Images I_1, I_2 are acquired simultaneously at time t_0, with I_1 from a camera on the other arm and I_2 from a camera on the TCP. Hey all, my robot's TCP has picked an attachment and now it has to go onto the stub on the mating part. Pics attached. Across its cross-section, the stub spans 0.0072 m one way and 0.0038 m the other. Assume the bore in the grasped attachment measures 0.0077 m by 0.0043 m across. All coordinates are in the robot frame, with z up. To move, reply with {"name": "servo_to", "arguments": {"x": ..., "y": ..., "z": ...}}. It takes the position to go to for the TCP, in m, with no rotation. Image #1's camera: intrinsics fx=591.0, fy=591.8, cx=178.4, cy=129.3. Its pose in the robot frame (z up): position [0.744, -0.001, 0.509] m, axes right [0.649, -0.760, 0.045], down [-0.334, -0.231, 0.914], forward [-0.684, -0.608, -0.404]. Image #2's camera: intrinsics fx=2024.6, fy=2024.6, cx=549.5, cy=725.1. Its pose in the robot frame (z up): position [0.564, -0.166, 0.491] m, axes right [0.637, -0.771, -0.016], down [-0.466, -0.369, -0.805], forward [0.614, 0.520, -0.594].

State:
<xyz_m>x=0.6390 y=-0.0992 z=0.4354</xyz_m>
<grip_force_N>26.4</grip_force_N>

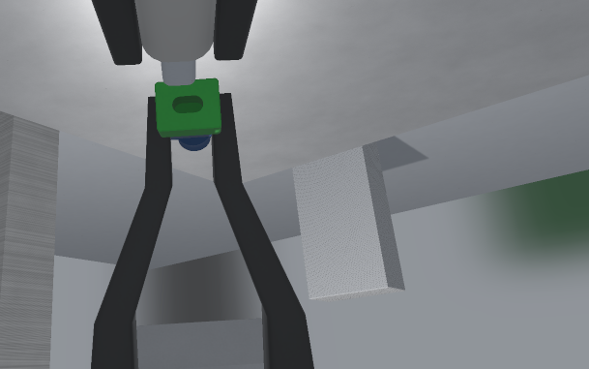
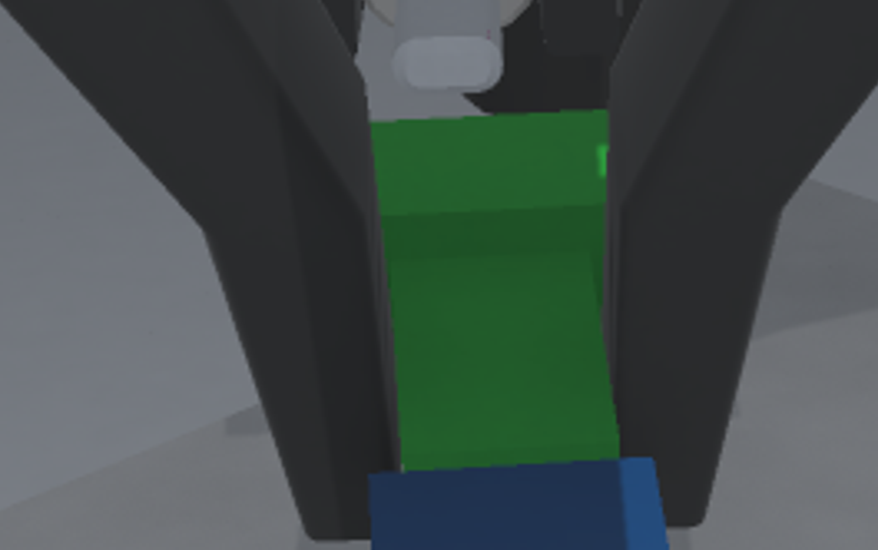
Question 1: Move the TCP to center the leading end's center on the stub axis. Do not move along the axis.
{"name": "servo_to", "arguments": {"x": 0.6377, "y": -0.0979, "z": 0.4364}}
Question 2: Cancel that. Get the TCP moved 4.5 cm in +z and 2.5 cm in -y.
{"name": "servo_to", "arguments": {"x": 0.6390, "y": -0.1242, "z": 0.4804}}
